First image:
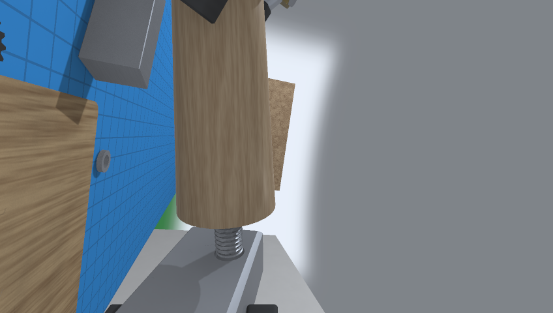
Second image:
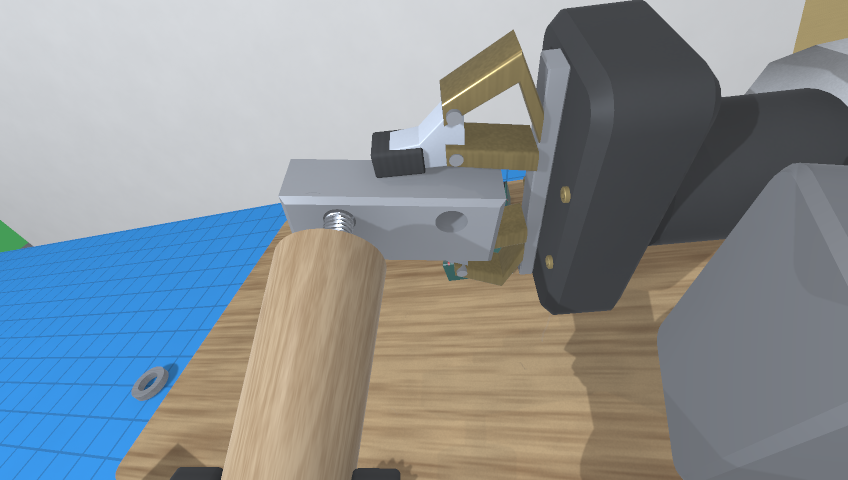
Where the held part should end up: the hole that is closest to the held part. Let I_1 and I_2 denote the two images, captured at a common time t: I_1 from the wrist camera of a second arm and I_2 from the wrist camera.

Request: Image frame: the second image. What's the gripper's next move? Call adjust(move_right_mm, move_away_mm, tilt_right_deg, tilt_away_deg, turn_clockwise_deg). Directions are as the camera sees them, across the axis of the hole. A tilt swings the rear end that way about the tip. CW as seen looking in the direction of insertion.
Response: adjust(0.0, 0.0, 0, 0, 0)

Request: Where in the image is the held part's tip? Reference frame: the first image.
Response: x=229, y=250

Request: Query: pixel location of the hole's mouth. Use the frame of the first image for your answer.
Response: x=229, y=251

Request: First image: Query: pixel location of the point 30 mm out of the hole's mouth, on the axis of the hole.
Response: x=226, y=172

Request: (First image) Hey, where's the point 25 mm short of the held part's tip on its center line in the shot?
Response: x=226, y=185

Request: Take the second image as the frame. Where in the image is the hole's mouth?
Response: x=339, y=220

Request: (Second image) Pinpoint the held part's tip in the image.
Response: x=339, y=221

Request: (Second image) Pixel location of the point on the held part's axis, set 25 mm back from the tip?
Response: x=327, y=285

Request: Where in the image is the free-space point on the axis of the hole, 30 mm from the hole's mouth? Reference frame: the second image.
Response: x=324, y=299

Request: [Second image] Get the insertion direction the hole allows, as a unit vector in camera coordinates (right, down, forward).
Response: [0.00, -0.77, 0.64]

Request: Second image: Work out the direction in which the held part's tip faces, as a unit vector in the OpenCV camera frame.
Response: [0.01, -0.77, 0.64]

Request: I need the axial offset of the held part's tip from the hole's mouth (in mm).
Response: 0.4

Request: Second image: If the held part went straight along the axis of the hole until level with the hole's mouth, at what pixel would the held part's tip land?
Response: x=339, y=220

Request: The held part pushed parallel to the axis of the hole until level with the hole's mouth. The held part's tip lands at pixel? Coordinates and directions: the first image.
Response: x=229, y=251

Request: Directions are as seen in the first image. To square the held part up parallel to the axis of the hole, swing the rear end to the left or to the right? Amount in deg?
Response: 0.1° right

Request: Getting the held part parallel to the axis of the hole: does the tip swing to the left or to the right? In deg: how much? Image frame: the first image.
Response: 0.1° left
